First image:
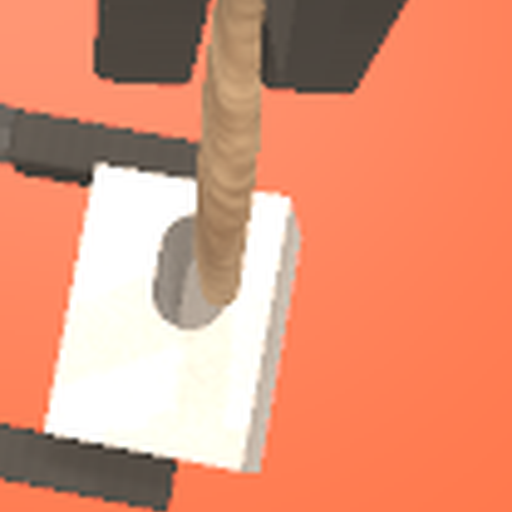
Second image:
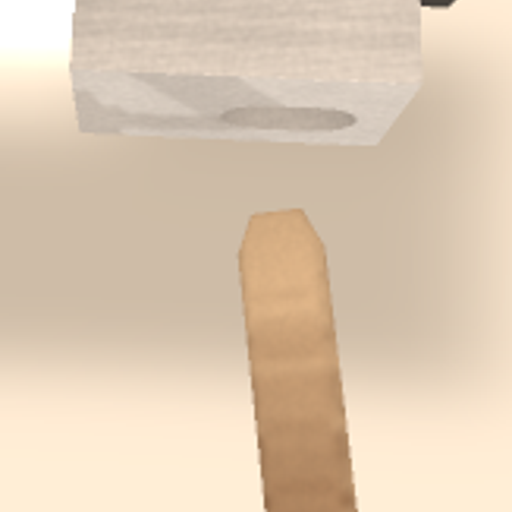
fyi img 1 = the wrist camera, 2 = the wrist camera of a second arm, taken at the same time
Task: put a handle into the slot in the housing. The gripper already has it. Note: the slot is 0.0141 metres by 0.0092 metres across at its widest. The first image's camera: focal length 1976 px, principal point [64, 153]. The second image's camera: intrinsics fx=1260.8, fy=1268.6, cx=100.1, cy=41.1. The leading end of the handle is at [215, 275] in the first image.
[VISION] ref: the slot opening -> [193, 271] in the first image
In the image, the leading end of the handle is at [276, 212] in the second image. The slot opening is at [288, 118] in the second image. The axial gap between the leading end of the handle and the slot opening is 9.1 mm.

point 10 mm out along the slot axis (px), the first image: [186, 262]
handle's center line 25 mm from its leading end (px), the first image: [220, 222]
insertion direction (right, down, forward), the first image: [0.15, 0.16, 0.97]
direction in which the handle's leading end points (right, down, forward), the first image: [0.05, 0.28, 0.96]
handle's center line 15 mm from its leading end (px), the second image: [293, 360]
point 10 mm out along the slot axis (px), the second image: [288, 214]
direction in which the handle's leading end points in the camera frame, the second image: [-0.08, -0.97, 0.25]
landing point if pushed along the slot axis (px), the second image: [277, 127]
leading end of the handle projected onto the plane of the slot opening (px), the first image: [221, 283]
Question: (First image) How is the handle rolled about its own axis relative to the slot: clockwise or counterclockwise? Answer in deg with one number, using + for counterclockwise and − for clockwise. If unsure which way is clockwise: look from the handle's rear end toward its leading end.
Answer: 20
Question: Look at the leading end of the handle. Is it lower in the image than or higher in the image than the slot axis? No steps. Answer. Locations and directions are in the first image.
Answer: lower
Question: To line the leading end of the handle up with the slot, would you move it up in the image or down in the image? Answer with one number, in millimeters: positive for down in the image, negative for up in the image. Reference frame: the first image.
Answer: -1.5
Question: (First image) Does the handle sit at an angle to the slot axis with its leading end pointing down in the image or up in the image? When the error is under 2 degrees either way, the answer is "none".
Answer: down
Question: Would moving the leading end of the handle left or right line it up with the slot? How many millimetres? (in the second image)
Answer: 1.2 mm right
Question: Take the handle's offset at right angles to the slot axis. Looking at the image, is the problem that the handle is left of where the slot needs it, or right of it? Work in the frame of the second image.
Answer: It's left of it.
